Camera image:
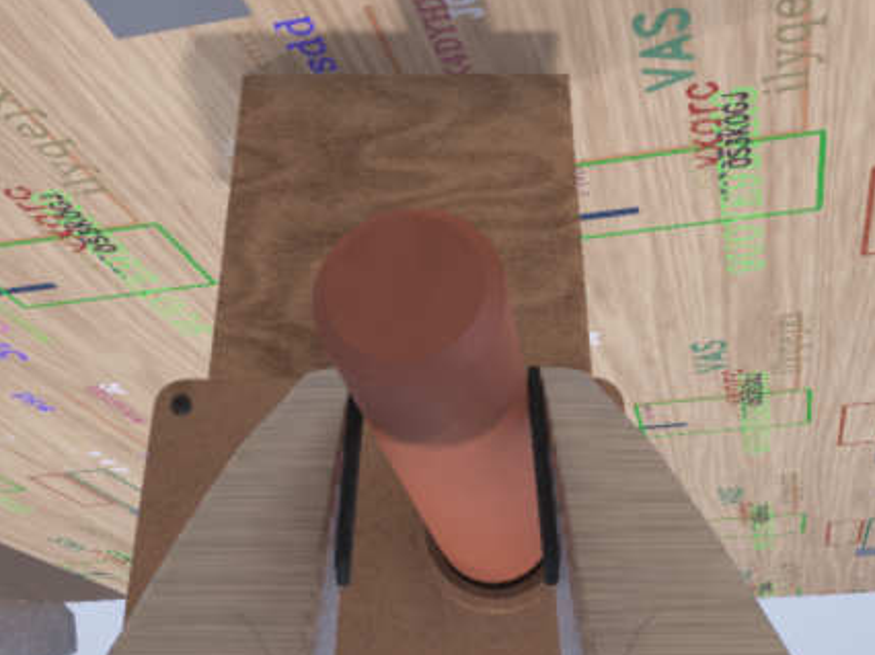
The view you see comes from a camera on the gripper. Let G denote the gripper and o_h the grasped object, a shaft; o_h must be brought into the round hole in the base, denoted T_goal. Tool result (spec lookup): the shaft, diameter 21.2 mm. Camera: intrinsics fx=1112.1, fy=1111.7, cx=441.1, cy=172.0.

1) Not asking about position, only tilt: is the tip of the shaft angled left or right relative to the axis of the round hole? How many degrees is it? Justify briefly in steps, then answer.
Tip at (494, 523)
50 mm back along its center line: (460, 432)
If it were straight, that would be at (507, 429)
The difference has a component of 46.7 px left
At about 7.07 px/mm, that's 46.7 / 7.07 = 6.6 mm
Its tail end leans asin(6.6 / 50) = 8° that way, so its tip points right
Answer: Right, 8 degrees
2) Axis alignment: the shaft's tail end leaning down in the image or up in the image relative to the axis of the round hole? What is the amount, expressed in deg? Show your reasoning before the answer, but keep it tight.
Tip at (494, 523)
50 mm back along its center line: (460, 432)
If it were straight, that would be at (507, 429)
The difference has a component of 1.2 px down in the image
At about 6.86 px/mm, that's 1.2 / 6.86 = 0.2 mm
Its tail end leans asin(0.2 / 50) = 0° that way
Answer: 0 degrees
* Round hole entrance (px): (494, 525)
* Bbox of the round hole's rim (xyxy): [435, 466, 554, 586]
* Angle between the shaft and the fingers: 65 degrees
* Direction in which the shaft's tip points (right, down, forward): [0.14, 0.52, 0.84]
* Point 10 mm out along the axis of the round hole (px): (496, 509)
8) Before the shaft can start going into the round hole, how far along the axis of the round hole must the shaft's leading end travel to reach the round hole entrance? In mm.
Hard to tell when looking along the axis: roughly 0 to 15 mm. A side view would settle it.
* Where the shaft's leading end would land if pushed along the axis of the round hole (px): (494, 525)
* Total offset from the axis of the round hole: 0.0 mm
